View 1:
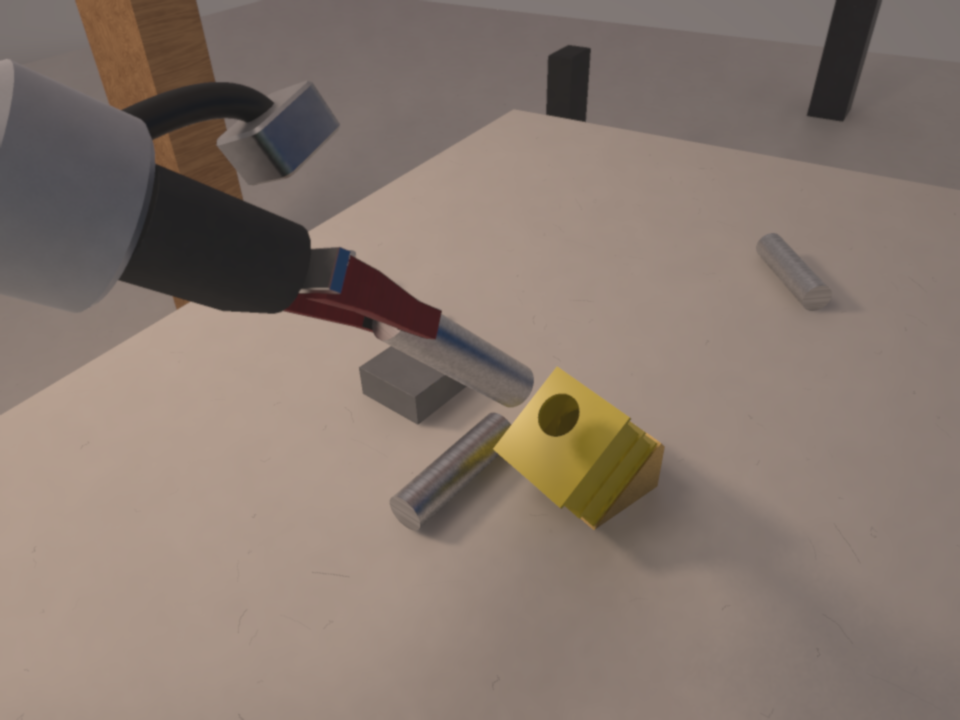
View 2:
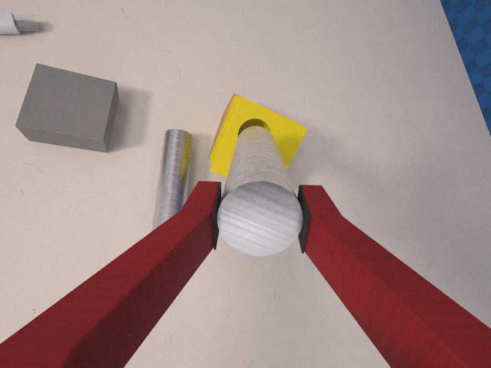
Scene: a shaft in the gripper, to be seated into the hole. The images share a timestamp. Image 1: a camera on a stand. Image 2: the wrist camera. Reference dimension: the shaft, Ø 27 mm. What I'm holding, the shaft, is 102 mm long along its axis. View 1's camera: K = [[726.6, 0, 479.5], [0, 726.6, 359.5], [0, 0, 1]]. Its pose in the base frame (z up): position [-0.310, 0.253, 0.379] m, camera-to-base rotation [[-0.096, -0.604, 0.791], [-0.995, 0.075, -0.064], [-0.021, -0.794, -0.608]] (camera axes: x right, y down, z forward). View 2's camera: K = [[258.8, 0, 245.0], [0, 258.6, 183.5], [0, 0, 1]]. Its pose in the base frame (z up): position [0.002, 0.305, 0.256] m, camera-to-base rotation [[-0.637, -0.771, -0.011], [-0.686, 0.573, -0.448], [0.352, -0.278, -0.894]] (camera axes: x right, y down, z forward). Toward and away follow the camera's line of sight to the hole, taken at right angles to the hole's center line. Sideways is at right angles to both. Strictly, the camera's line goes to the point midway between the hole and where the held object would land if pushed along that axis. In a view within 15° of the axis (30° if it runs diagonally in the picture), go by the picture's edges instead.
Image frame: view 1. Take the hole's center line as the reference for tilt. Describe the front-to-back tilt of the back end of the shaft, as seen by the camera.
Leaning away from the camera

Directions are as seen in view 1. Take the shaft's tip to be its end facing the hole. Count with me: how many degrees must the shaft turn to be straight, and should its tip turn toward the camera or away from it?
7 degrees, away from the camera.

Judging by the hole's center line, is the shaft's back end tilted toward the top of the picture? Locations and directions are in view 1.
No

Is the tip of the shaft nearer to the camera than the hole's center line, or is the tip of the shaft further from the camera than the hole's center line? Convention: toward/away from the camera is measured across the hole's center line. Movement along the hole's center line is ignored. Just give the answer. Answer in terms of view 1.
Further

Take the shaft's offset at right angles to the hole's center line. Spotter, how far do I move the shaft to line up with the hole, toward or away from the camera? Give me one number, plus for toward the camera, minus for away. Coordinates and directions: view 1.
+6 mm
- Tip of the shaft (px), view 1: [515, 385]
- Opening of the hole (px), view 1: [558, 414]
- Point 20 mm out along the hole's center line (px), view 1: [544, 403]
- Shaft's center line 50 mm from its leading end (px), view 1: [459, 354]
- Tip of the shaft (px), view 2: [255, 146]
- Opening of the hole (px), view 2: [254, 135]
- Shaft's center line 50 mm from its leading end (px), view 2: [257, 169]
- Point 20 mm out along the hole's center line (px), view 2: [258, 140]
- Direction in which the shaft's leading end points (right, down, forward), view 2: [0.02, -0.37, 0.93]
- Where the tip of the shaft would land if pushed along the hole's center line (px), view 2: [246, 135]
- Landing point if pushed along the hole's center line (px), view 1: [549, 412]

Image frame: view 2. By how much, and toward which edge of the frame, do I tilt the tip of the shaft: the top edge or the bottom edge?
2° toward the bottom edge
